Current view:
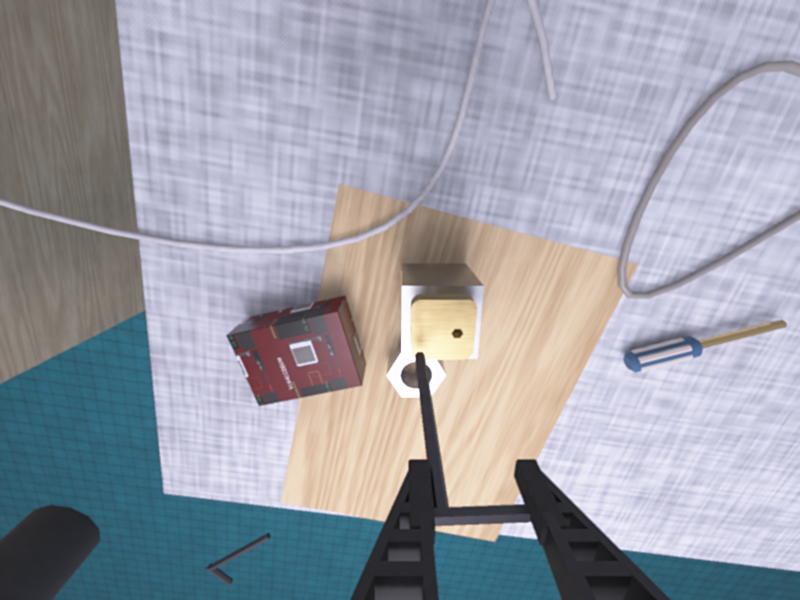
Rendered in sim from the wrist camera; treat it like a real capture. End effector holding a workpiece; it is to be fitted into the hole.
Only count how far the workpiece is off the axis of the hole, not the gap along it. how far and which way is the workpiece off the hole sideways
23.4 mm left

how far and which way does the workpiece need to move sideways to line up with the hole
23.4 mm right

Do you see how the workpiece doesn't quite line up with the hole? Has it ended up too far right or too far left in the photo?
It's ended up too far left.

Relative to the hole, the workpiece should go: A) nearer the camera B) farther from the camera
A

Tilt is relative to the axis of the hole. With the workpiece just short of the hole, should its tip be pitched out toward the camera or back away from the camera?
Back away from the camera
